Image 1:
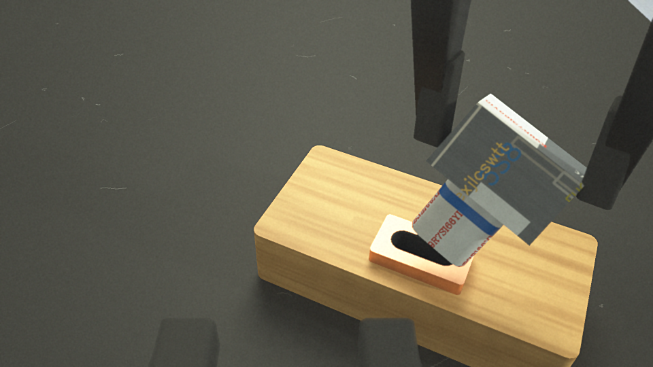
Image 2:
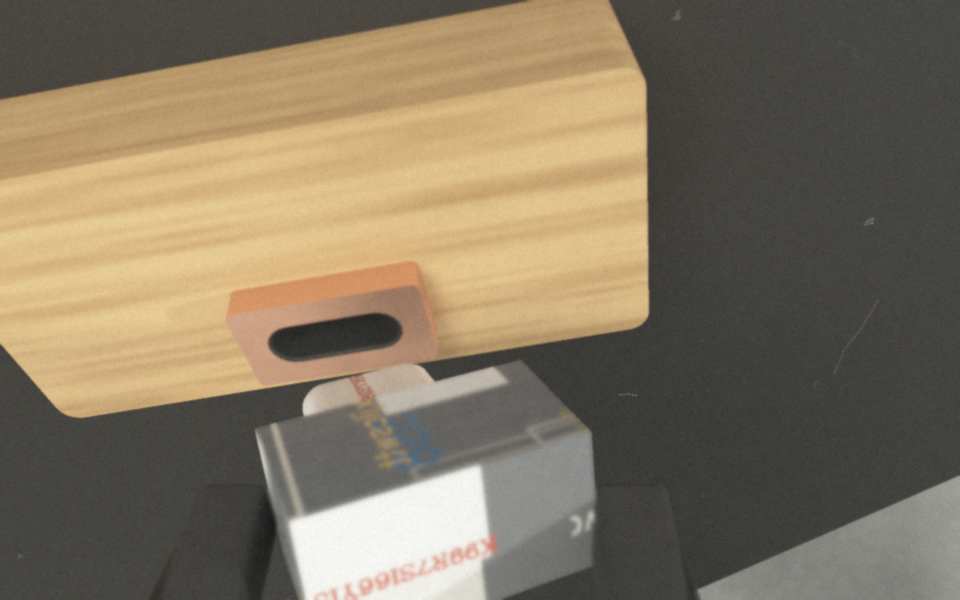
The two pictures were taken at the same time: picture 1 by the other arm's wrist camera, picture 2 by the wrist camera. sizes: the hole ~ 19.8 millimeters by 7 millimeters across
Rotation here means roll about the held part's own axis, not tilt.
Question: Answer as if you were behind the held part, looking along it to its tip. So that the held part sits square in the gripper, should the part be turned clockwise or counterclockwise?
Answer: clockwise
